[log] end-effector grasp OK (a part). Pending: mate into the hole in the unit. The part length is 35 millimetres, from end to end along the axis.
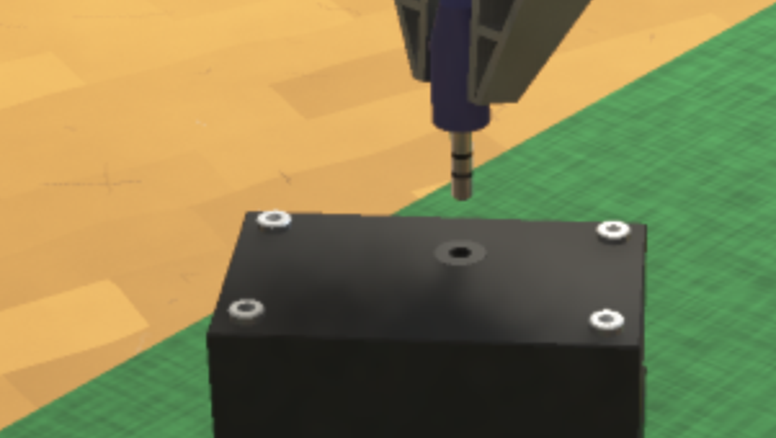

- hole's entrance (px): [460, 253]
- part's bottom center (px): [462, 197]
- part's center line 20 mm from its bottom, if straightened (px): [460, 86]
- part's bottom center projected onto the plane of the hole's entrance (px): [463, 251]
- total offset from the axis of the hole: 0.8 mm
